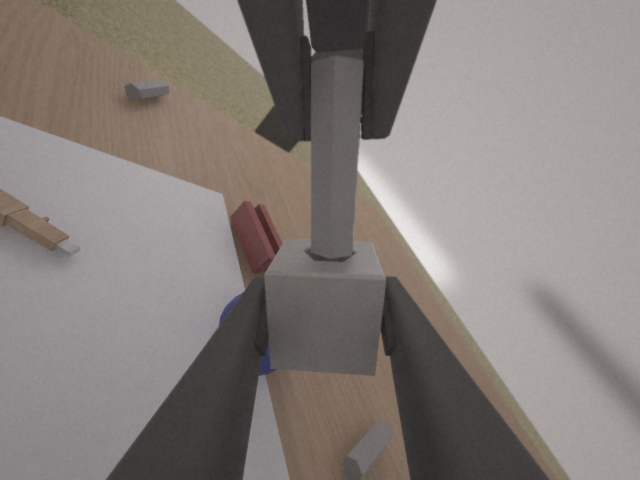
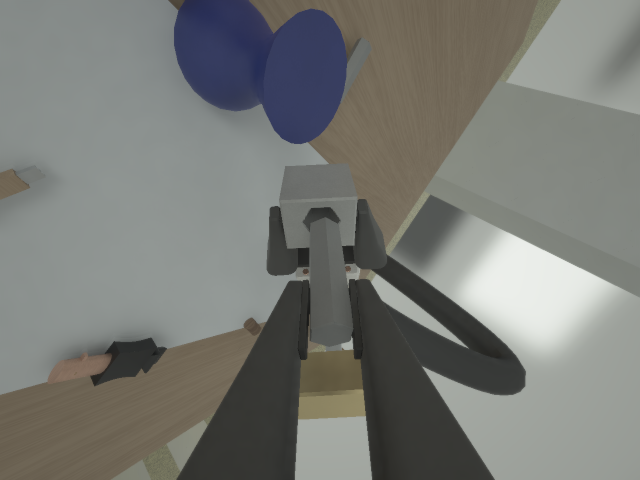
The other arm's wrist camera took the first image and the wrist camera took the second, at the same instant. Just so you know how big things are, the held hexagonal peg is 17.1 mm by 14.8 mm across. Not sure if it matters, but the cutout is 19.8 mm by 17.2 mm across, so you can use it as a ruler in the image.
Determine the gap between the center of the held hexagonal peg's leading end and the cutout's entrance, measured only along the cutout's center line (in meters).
0.0019
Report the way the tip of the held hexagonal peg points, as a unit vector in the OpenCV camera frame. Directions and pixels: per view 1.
[-0.02, 0.95, 0.33]
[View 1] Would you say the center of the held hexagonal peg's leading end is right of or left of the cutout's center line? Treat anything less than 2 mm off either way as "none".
none
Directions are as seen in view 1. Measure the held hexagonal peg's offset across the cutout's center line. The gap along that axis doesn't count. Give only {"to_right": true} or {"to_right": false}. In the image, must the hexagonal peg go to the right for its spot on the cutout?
{"to_right": false}
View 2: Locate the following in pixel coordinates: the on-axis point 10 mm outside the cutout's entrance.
(322, 234)
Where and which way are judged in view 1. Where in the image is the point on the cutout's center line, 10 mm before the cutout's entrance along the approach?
(330, 226)
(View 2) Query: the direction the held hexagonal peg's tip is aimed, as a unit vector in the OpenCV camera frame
[-0.04, -0.64, 0.77]
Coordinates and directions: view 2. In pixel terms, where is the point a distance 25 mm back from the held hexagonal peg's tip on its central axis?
(326, 264)
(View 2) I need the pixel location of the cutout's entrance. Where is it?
(321, 222)
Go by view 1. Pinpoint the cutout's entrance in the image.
(329, 251)
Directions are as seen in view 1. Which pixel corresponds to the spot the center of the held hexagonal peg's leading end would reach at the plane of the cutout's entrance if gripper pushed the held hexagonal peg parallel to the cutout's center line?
(332, 255)
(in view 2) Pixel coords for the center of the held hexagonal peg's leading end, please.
(323, 229)
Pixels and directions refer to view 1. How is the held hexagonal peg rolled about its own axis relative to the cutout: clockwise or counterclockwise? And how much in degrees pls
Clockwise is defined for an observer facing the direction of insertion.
24° counterclockwise
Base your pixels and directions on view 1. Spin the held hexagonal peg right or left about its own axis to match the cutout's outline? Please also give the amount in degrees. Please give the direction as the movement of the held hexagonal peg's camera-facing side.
24° left
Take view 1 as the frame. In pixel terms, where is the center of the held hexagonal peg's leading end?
(332, 250)
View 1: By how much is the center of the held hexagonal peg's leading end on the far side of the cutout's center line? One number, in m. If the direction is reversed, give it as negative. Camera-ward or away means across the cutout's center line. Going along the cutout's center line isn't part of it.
-0.0037
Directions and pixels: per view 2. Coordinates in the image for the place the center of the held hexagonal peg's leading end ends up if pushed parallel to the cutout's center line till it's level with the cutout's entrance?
(323, 227)
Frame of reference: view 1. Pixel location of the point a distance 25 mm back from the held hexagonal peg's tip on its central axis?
(334, 182)
